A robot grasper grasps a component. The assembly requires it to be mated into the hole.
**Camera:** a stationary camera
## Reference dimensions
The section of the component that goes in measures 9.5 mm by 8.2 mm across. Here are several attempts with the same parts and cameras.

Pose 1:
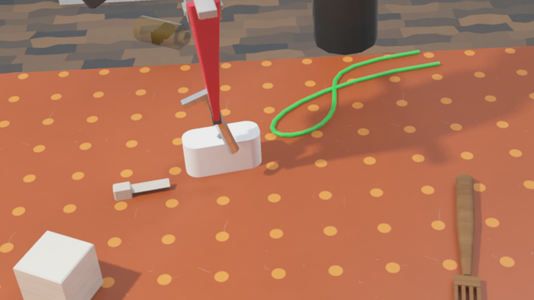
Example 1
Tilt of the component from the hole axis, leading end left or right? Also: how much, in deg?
Right, 19°
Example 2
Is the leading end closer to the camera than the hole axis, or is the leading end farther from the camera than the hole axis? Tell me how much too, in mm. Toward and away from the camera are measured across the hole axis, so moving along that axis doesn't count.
Closer, 27 mm
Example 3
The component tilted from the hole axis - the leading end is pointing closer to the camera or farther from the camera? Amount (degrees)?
Closer, 9°
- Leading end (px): (234, 151)
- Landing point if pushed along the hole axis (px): (234, 154)
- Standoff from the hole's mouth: 3 mm

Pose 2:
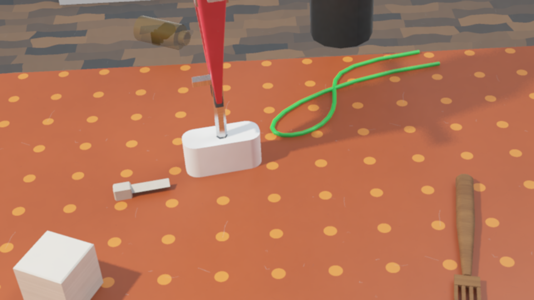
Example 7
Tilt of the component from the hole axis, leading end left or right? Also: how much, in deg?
0°
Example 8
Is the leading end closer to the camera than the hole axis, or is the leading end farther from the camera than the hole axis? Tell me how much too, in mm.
0 mm
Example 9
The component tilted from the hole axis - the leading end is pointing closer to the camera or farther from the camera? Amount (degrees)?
0°
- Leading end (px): (221, 134)
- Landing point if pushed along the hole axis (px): (222, 135)
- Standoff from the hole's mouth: 1 mm

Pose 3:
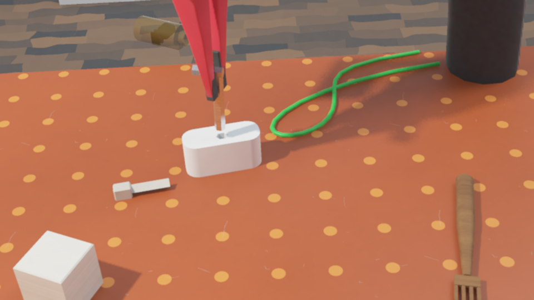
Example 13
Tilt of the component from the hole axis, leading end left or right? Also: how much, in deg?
Left, 2°
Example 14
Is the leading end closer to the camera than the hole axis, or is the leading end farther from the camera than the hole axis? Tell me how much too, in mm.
Closer, 3 mm
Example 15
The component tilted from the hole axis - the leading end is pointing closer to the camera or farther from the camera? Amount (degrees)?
Farther, 1°
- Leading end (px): (220, 128)
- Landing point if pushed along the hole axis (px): (221, 137)
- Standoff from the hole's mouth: 10 mm

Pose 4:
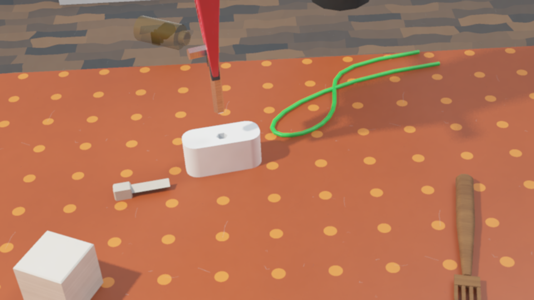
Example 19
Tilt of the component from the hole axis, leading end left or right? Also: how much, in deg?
Right, 1°
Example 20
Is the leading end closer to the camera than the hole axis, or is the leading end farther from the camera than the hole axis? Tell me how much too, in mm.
Closer, 2 mm
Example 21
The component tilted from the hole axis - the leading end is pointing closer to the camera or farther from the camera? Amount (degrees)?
Closer, 7°
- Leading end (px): (219, 111)
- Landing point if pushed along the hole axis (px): (221, 136)
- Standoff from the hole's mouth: 27 mm

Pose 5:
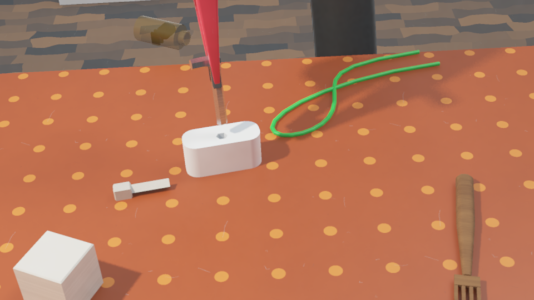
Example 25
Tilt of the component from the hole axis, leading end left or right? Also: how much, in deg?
Right, 2°
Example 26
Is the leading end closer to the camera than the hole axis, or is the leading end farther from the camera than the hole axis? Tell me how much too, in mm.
Farther, 2 mm
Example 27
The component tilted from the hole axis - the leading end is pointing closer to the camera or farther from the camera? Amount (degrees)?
Closer, 13°
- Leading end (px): (222, 123)
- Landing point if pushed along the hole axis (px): (223, 134)
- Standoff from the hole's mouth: 12 mm

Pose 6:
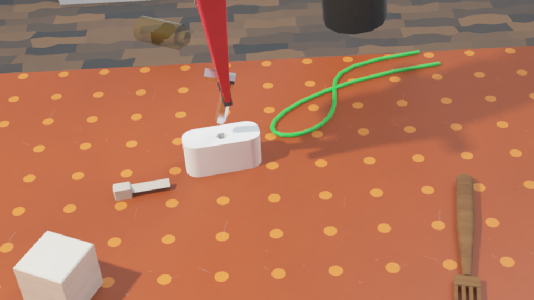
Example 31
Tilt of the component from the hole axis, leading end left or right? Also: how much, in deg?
Left, 10°
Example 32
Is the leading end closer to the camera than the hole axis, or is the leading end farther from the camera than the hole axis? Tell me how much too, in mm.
Farther, 2 mm
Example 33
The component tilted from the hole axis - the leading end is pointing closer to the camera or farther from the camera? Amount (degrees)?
Farther, 19°
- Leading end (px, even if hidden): (220, 120)
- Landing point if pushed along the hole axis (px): (221, 134)
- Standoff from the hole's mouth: 15 mm

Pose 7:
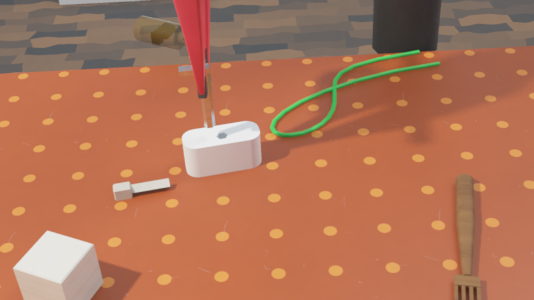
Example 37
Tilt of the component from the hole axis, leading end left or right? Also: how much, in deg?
0°
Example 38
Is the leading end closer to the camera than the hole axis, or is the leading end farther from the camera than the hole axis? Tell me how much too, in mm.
Closer, 1 mm
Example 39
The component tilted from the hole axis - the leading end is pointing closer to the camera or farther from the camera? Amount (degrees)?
0°
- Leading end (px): (209, 125)
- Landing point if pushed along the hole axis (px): (211, 137)
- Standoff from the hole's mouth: 12 mm

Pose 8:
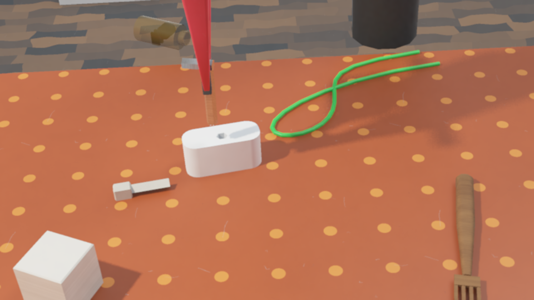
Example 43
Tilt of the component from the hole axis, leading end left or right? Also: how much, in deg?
Left, 1°
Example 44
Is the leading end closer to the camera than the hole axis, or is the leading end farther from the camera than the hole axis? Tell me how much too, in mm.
Closer, 8 mm
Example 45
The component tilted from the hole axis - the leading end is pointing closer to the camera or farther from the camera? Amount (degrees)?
0°
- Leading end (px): (212, 122)
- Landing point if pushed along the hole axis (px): (214, 141)
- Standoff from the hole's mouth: 20 mm
